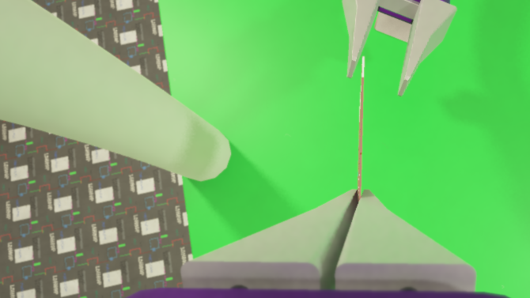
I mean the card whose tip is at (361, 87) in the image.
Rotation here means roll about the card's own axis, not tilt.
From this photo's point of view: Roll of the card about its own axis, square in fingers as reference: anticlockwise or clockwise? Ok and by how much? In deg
clockwise, 5°
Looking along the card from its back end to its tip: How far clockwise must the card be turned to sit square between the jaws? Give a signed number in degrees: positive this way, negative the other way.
-5
